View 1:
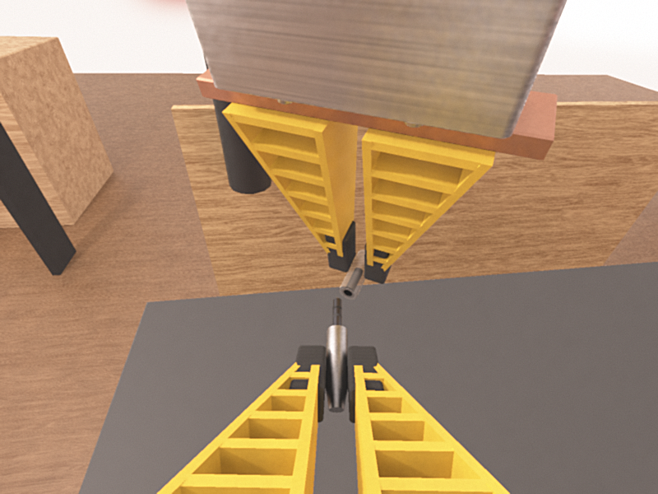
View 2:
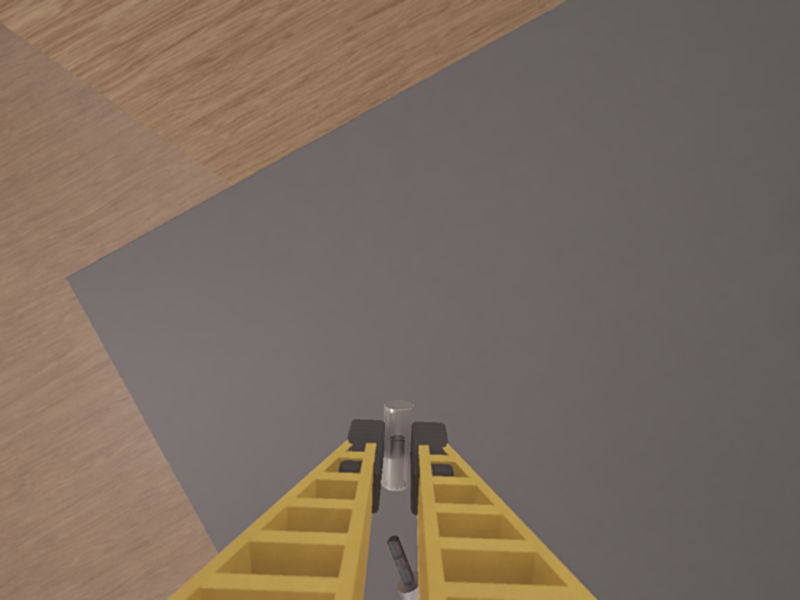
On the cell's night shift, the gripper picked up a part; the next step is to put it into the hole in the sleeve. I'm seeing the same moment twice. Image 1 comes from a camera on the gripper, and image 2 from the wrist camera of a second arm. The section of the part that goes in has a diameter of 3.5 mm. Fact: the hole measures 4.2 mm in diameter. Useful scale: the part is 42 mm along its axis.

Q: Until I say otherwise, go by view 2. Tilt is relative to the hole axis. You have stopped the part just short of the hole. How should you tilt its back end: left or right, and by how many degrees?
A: Left, 22°
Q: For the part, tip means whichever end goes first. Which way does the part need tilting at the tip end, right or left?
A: Right
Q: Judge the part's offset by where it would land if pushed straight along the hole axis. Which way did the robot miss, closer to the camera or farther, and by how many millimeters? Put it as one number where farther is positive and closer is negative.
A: -9.0 mm
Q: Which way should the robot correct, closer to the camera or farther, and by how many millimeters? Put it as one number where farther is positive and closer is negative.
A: +9.0 mm
